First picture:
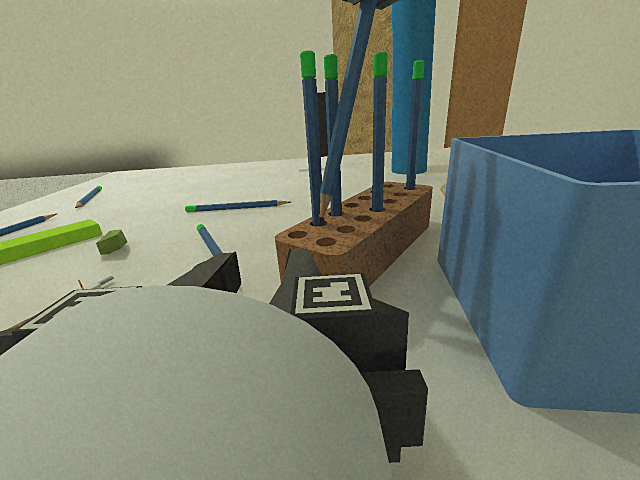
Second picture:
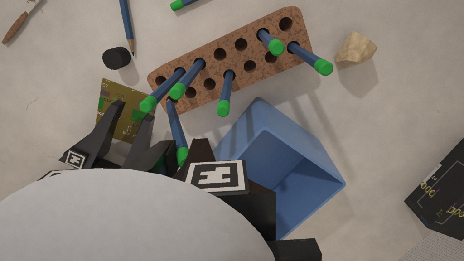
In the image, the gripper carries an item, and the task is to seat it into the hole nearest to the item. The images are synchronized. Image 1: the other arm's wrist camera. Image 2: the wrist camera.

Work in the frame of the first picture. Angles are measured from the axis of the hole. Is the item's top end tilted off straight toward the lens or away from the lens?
Away from the lens, 11 degrees.
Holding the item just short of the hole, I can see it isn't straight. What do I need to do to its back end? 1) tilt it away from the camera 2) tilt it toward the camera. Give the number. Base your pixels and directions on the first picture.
2
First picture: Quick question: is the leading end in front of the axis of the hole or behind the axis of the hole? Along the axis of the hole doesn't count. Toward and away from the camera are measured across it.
Behind
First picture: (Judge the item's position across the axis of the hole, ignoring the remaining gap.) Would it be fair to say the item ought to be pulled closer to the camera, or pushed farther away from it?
pulled
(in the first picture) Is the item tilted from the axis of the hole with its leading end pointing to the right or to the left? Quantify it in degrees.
16° left
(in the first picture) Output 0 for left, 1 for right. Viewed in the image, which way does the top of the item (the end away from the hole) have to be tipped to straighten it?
0
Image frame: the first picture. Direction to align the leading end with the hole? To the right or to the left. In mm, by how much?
3 mm right
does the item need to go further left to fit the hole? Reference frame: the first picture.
no
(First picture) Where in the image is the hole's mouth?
x=326, y=241
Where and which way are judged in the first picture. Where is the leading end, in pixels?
x=320, y=224
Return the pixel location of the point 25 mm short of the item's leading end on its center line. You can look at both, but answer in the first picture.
x=330, y=177
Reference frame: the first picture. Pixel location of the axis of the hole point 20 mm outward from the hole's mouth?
x=324, y=205
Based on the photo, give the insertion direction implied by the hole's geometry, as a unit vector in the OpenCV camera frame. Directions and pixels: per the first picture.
[0.06, 0.91, 0.41]
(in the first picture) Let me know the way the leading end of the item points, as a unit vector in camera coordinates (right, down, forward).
[-0.21, 0.95, 0.22]
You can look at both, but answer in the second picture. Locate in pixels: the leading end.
x=168, y=99
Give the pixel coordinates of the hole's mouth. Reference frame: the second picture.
x=172, y=100
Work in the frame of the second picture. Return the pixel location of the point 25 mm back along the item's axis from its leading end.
x=170, y=107
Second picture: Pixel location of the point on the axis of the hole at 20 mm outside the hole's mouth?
x=166, y=107
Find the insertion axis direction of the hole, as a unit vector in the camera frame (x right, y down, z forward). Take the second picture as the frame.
[0.03, -0.43, 0.90]
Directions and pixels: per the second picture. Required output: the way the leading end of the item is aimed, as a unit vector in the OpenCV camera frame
[-0.30, -0.38, 0.88]
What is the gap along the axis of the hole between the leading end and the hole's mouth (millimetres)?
9
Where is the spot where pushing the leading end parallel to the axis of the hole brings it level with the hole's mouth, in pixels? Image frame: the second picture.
x=170, y=96
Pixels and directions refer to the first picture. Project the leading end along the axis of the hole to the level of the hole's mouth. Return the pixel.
x=321, y=239
